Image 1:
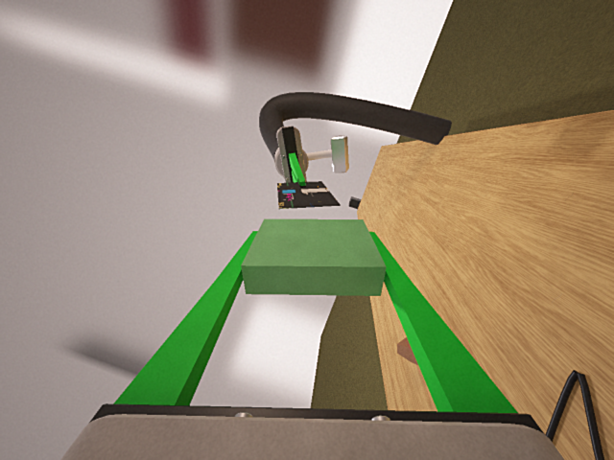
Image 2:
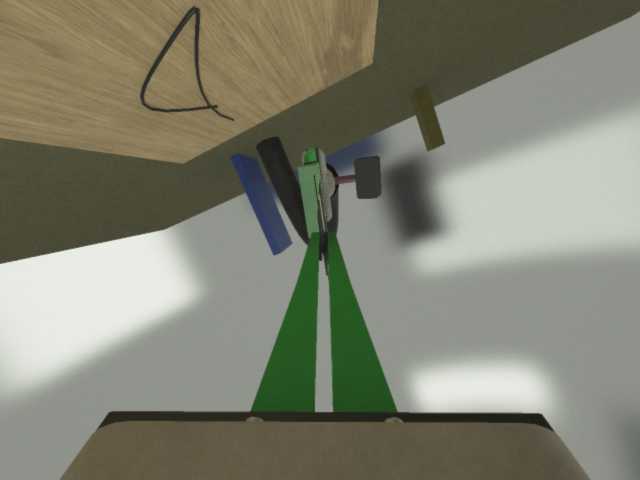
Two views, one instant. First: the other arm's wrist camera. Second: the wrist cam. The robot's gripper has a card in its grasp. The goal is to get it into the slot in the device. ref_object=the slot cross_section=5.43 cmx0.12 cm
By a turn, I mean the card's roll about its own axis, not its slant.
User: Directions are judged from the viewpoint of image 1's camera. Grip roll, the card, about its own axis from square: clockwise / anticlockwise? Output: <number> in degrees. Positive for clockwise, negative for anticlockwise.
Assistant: +7
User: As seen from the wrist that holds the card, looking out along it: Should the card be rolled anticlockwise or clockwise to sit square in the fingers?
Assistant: clockwise
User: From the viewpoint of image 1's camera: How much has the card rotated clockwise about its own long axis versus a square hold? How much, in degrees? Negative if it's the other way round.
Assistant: +7
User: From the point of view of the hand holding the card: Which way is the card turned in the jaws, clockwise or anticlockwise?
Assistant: anticlockwise
